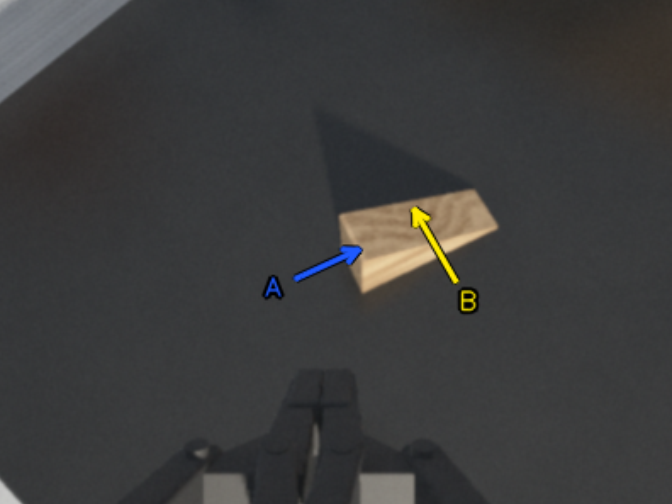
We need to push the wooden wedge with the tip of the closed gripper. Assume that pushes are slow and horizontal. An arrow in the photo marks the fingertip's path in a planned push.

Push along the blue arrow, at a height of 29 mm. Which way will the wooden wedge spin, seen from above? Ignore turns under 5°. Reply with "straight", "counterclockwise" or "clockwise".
straight
